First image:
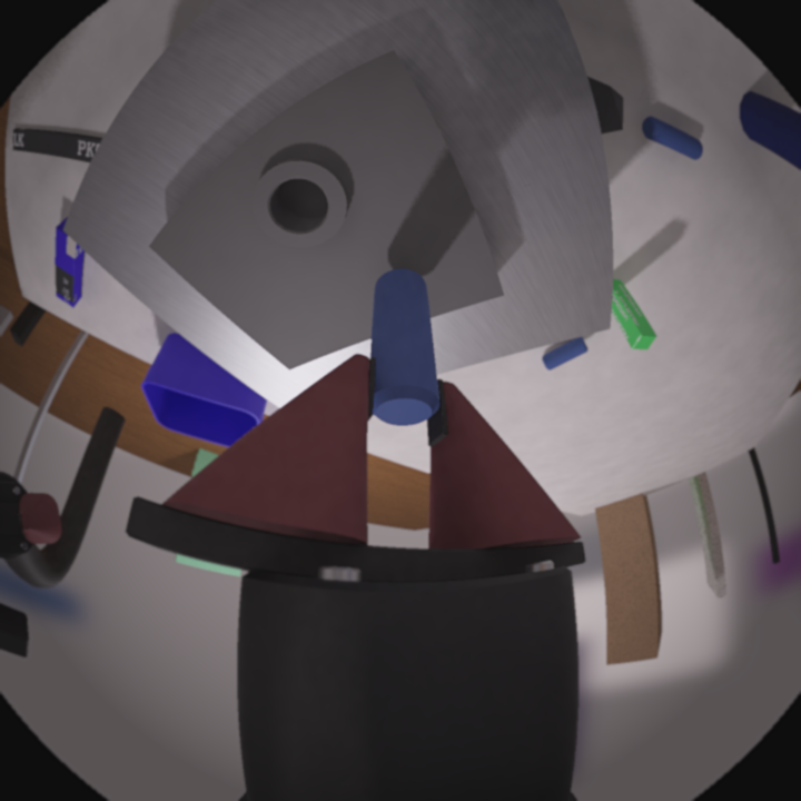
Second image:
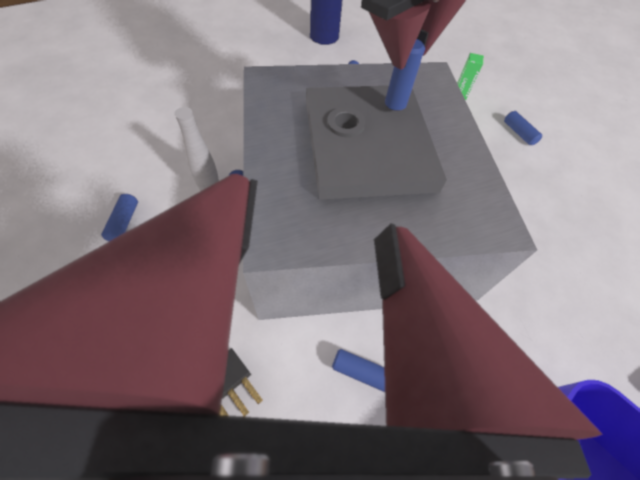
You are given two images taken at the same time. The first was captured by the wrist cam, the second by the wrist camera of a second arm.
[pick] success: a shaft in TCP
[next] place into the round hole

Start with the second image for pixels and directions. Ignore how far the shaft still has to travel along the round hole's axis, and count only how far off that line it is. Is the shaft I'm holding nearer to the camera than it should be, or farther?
It's farther than it should be.

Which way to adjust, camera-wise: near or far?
Near.

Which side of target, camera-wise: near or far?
Far.

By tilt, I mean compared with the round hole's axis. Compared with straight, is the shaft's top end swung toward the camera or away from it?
The top end is swung away from the camera.

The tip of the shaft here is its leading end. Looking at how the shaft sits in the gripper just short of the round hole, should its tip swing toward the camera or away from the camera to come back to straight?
Its tip should swing 2° away from the camera.

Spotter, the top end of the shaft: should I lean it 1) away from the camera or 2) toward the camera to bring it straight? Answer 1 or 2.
2

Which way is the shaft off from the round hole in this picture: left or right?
right

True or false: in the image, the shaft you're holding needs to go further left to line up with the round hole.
True

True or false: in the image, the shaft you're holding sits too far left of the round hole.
False
